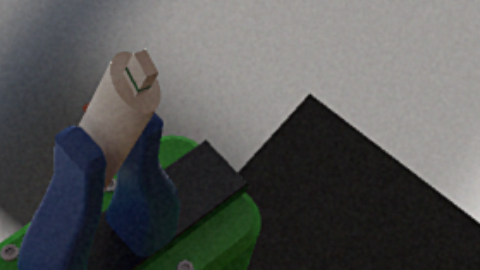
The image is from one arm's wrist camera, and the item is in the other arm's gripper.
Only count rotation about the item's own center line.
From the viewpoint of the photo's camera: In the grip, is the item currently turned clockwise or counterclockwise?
Clockwise
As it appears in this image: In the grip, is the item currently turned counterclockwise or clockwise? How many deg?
Clockwise, 11°
